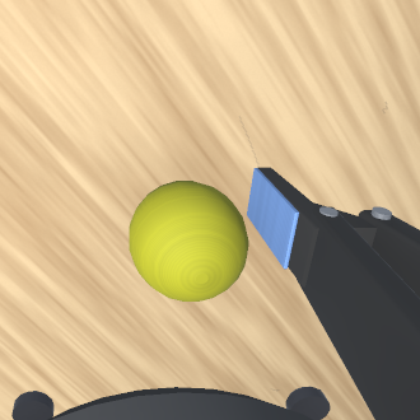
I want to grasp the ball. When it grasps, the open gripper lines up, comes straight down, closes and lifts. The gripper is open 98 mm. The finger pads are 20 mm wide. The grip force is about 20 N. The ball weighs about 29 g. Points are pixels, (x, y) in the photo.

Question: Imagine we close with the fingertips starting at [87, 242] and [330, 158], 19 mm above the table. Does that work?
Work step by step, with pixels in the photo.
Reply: Way in: clear.
The fingers overlap it by 26 mm from their tips.
Width at the pads: 44 mm
Once gripped, the pads press on it about 10° from head-on.
Weight: about 29 g
Center of mass: [186, 239], 11 mm horizontally from the middle of where it's gripped
The pads can hold that.
Answer: Yes
